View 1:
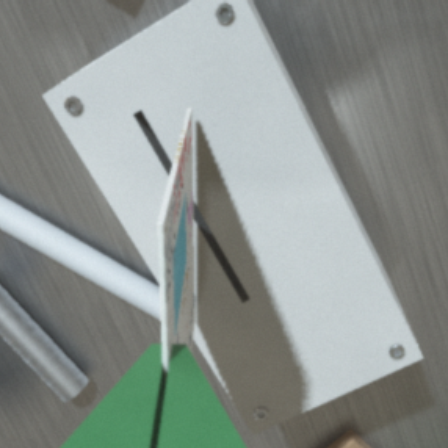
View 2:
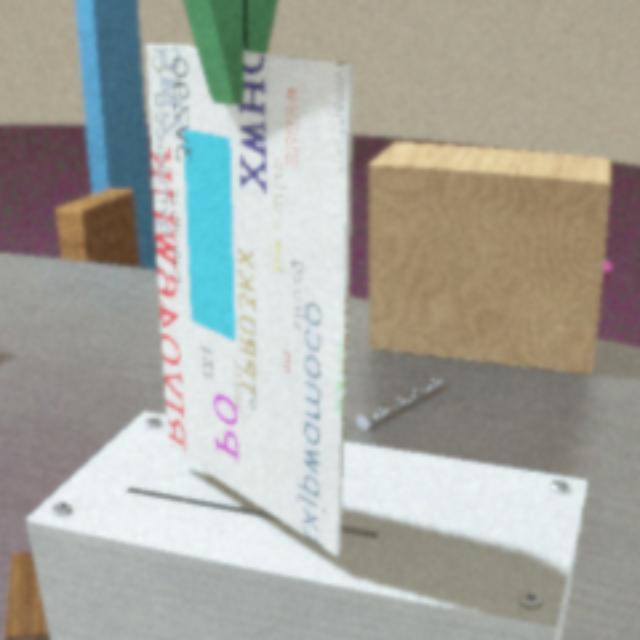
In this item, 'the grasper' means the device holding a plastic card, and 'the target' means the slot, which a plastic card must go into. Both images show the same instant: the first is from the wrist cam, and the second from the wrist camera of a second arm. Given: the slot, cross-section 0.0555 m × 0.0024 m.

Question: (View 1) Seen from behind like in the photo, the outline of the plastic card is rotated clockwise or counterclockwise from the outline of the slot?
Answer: clockwise
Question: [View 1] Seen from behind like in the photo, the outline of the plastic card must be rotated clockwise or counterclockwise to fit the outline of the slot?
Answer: counterclockwise
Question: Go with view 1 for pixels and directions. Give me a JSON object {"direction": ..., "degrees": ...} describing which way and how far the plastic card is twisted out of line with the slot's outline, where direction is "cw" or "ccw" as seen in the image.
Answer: {"direction": "cw", "degrees": 29}
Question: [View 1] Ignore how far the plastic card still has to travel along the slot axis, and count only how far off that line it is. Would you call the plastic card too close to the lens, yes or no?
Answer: No
